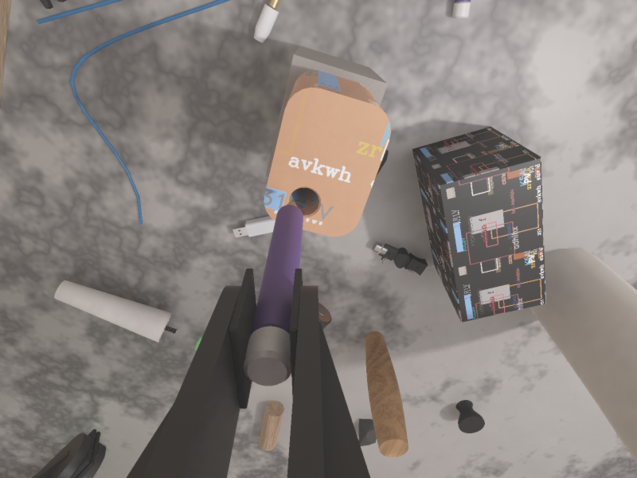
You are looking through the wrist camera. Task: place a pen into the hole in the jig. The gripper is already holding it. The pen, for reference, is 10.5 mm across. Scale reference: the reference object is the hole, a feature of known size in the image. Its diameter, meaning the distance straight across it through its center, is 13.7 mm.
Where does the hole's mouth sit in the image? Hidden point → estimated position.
(304, 202)
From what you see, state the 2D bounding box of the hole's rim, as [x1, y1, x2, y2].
[288, 188, 319, 216]
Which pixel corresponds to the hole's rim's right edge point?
(319, 204)
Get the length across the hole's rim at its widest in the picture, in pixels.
30
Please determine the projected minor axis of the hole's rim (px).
28
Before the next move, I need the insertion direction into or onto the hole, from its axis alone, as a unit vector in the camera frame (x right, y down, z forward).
[0.00, -0.48, 0.88]
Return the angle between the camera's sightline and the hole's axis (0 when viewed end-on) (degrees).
23
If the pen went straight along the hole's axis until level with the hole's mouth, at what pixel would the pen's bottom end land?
(293, 193)
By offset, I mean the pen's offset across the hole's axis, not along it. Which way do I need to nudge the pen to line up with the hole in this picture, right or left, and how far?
Right, 5 mm
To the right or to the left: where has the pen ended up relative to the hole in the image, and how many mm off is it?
To the left, 5 mm
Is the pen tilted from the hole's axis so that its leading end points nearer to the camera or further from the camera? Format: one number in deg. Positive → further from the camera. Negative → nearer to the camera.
1
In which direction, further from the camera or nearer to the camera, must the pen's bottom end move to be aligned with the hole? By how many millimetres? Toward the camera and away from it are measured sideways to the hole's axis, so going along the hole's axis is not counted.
4 mm further
